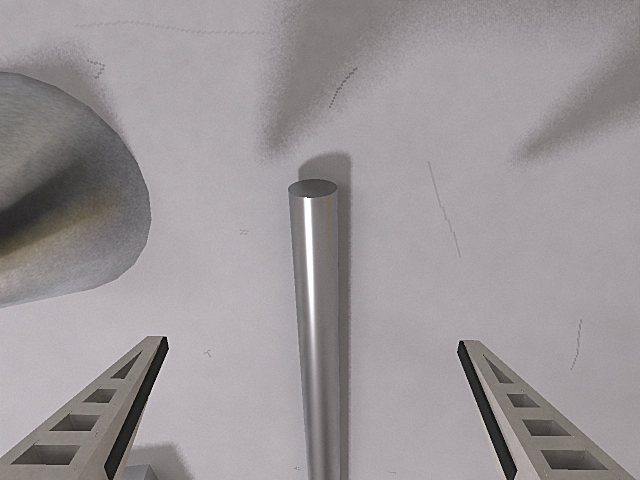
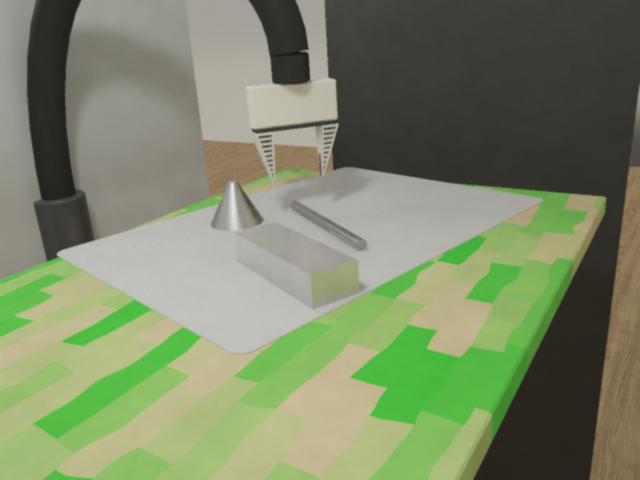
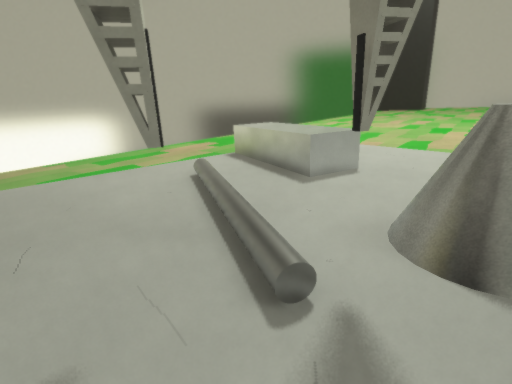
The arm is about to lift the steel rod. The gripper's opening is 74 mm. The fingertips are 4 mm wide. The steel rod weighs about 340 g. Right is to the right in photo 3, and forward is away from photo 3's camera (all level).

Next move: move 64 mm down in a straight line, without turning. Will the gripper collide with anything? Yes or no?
Yes
